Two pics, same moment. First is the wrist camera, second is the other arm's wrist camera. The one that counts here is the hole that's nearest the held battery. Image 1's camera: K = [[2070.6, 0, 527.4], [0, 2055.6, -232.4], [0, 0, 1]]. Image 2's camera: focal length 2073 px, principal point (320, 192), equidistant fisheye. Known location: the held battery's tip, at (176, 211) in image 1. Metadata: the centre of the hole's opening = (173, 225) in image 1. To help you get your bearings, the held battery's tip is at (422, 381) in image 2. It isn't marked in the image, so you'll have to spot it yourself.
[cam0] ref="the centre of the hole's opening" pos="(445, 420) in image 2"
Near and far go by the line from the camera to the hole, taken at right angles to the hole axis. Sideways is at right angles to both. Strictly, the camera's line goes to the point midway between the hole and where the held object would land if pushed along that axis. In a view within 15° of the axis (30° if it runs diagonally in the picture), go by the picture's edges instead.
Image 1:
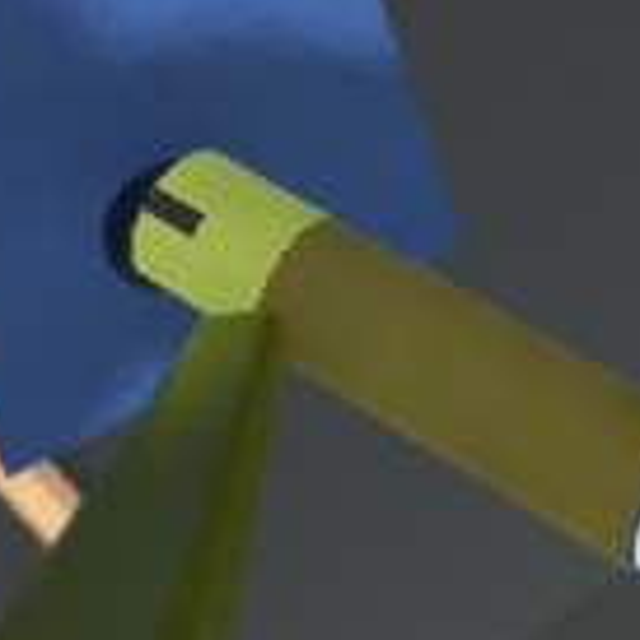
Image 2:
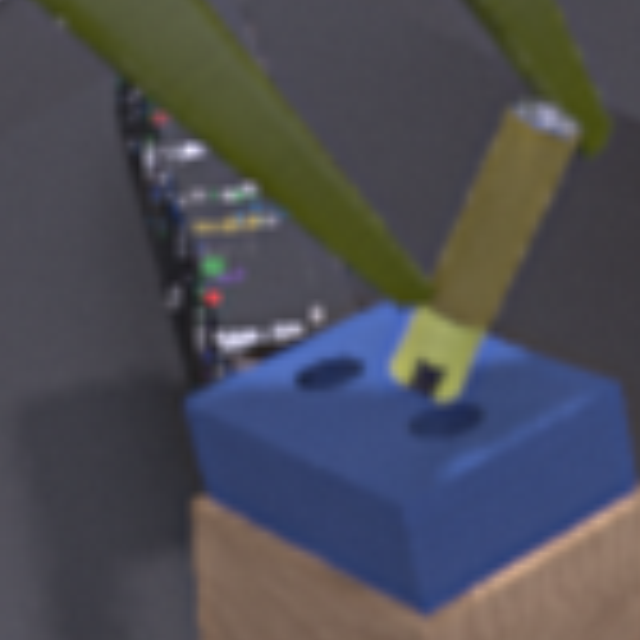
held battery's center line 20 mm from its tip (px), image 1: (385, 333)
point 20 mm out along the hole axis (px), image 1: (251, 353)
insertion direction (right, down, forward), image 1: [-0.42, -0.26, 0.87]
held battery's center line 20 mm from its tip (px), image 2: (478, 264)
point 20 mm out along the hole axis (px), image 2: (420, 296)
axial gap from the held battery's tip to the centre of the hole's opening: 0.52 cm
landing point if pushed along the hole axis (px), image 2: (429, 412)
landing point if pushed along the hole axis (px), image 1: (158, 181)

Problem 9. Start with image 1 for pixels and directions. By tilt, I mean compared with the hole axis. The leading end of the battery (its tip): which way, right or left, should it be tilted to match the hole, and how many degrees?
Right, 23.3°

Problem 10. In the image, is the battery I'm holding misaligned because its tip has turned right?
No

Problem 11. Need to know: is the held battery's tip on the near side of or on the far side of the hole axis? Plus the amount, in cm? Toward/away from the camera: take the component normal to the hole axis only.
0.41 cm to the near side

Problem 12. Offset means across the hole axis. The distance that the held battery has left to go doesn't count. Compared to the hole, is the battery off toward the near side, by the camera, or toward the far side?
Toward the near side, 4.1 mm.

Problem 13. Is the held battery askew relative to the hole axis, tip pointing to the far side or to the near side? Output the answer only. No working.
near side

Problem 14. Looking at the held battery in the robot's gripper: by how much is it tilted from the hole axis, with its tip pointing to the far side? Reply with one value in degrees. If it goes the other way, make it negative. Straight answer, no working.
-25.2

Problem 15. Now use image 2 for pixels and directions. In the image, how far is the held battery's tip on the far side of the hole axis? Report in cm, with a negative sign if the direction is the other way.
0.37

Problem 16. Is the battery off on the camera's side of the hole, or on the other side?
the other side

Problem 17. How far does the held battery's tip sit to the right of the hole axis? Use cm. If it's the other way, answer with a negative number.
-0.21

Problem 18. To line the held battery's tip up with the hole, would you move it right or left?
right
